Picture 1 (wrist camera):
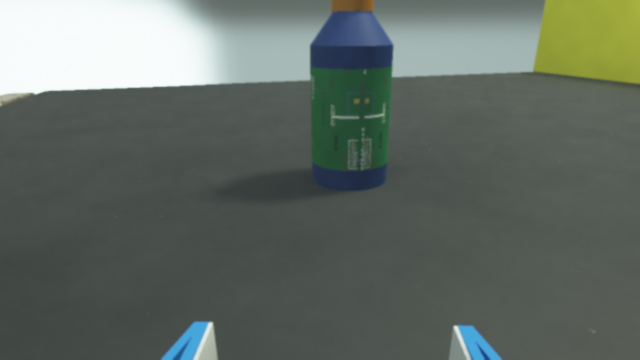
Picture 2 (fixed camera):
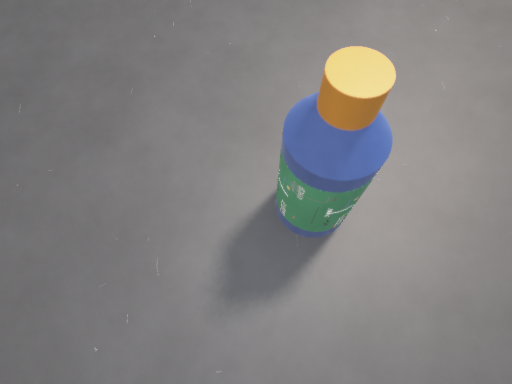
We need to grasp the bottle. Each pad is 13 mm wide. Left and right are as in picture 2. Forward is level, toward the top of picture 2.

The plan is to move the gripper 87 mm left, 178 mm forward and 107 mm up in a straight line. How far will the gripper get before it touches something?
All the way
